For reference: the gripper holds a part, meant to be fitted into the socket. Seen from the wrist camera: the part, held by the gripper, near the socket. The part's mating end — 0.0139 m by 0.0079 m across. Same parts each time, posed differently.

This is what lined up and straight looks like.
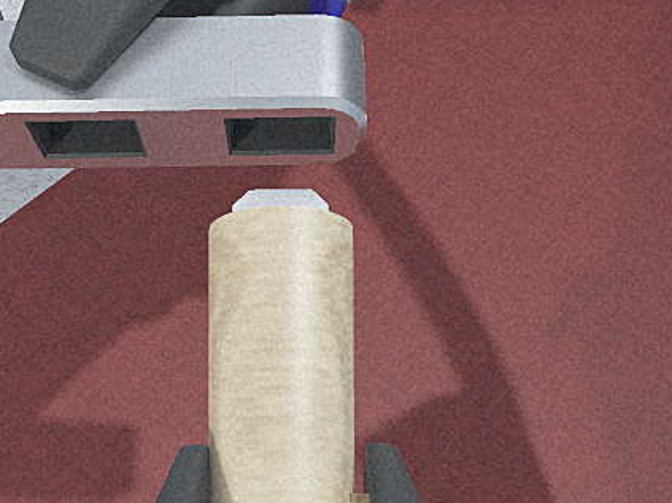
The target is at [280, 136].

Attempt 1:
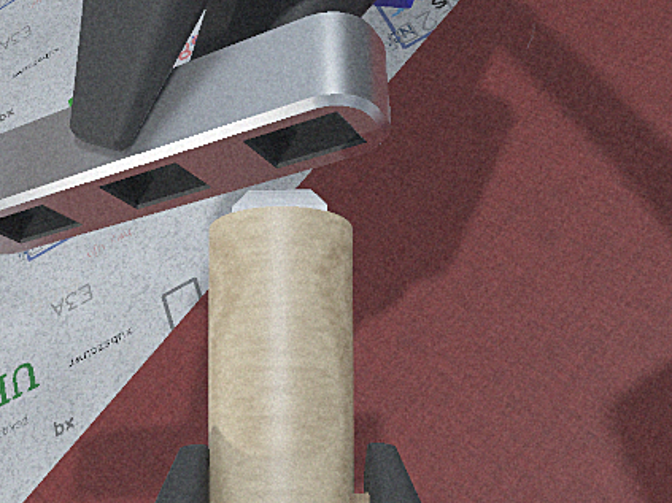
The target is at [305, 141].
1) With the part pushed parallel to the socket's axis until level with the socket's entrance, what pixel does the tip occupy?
[279, 129]

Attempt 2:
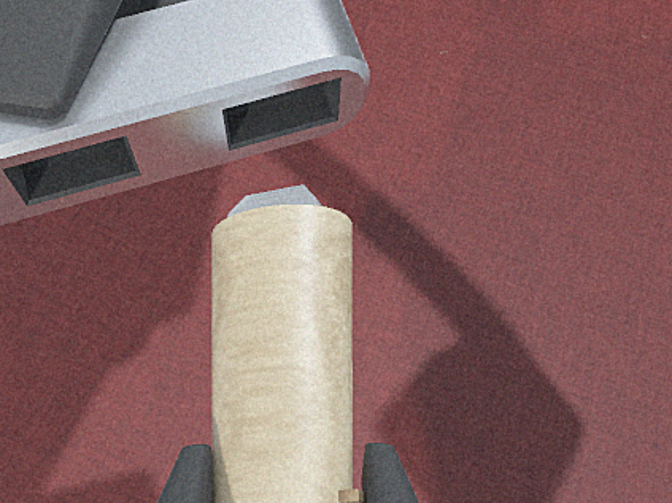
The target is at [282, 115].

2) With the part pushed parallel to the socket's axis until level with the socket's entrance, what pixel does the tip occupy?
[268, 160]

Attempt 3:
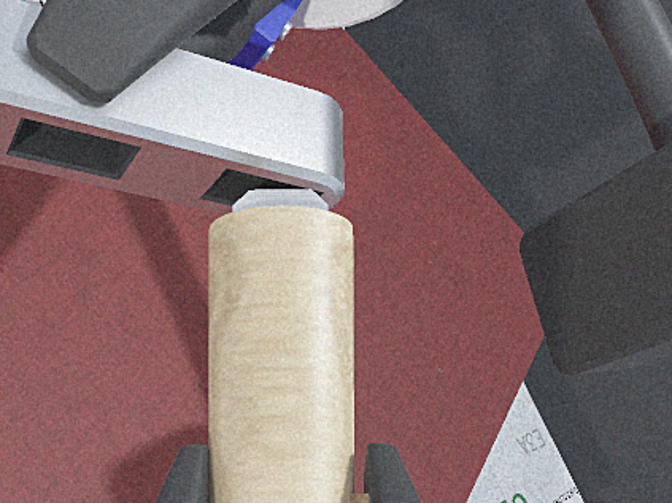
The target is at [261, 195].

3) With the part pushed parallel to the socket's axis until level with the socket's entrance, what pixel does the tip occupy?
[280, 176]

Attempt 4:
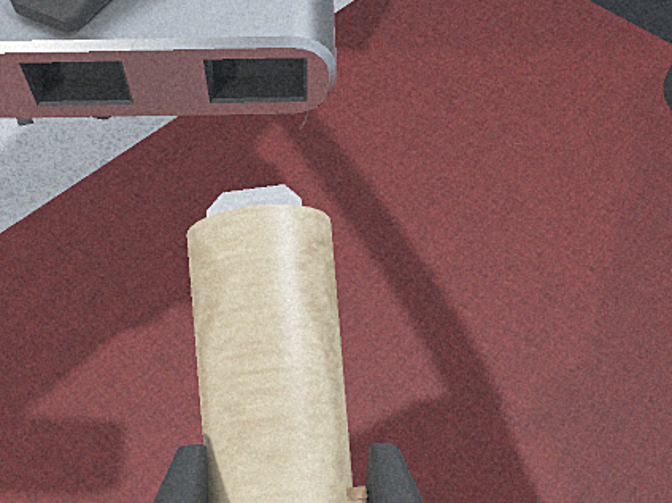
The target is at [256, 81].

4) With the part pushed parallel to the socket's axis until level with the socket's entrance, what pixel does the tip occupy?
[258, 65]

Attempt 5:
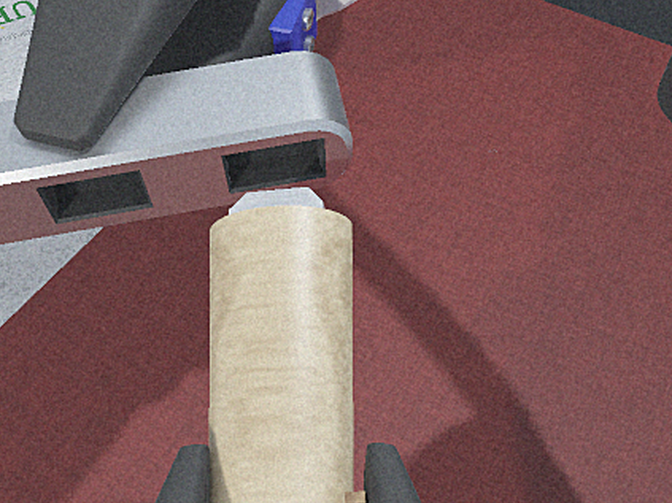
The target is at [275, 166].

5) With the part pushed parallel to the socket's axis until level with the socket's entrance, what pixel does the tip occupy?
[268, 135]

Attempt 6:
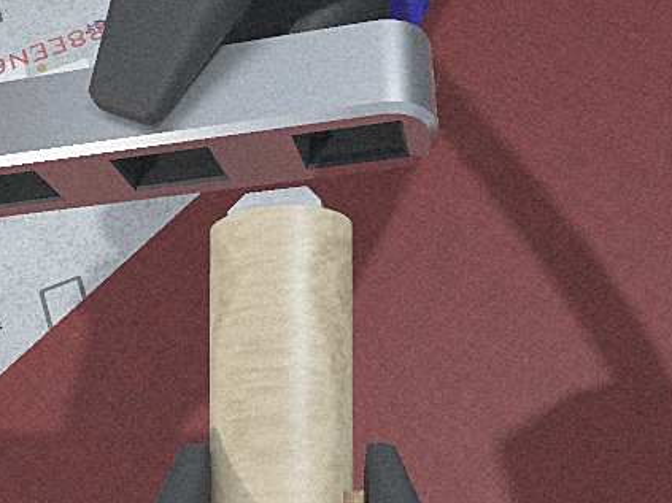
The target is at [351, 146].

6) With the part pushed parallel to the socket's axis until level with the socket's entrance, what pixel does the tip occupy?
[280, 142]

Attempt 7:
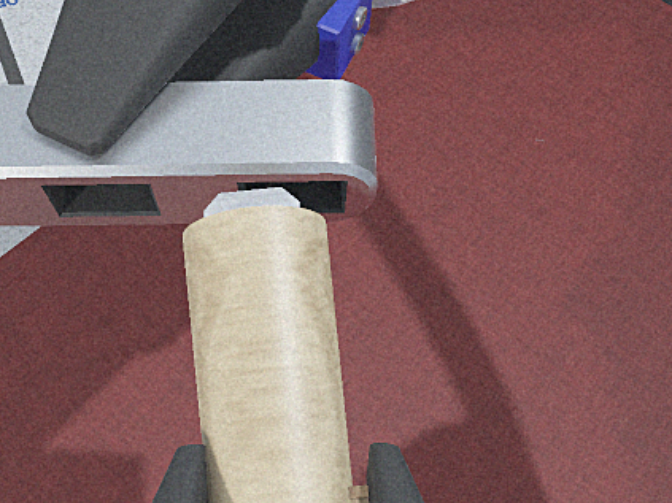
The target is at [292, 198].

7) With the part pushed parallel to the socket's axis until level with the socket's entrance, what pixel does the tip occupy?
[251, 180]
